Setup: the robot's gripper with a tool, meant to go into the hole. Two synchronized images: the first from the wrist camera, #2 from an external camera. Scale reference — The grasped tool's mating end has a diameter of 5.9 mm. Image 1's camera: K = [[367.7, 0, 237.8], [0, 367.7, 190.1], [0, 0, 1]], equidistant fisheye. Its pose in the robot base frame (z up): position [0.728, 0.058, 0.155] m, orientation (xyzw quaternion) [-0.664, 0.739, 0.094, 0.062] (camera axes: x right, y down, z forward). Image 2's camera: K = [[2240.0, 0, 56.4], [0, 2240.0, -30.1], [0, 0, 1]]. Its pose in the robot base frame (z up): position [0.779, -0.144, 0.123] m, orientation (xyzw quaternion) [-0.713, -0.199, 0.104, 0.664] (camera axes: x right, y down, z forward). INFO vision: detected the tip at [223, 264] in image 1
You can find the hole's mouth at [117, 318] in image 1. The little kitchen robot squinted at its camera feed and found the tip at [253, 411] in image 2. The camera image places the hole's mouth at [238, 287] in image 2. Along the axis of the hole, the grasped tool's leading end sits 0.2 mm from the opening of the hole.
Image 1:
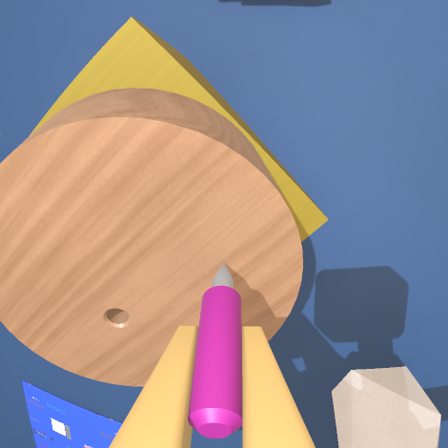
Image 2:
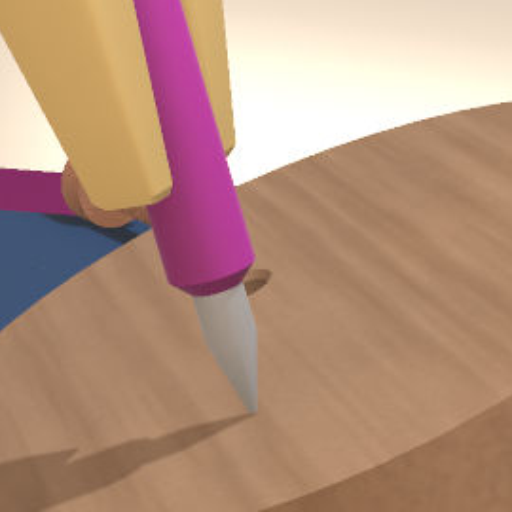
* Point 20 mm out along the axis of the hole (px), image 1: [111, 366]
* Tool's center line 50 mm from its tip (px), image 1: [215, 411]
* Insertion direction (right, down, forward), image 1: [-0.15, -0.45, 0.88]
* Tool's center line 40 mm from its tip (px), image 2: [152, 68]
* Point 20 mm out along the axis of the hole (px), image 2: [176, 150]
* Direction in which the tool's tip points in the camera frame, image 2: [0.28, 0.95, 0.09]
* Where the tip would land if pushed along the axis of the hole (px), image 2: [253, 413]
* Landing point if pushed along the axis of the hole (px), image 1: [223, 263]

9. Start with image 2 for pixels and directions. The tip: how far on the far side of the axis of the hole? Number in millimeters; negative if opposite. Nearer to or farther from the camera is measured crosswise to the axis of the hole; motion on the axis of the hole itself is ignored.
-40.4

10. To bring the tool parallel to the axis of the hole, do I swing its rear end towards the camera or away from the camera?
Towards

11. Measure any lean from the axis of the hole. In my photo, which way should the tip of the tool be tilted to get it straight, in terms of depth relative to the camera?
Away from the camera

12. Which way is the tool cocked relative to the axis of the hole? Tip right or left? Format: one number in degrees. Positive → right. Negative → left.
-8

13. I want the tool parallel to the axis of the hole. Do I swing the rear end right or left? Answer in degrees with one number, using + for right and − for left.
-8

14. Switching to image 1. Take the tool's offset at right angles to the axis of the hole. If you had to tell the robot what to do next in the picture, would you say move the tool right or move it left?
I'd say move it left.

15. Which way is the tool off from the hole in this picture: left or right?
right
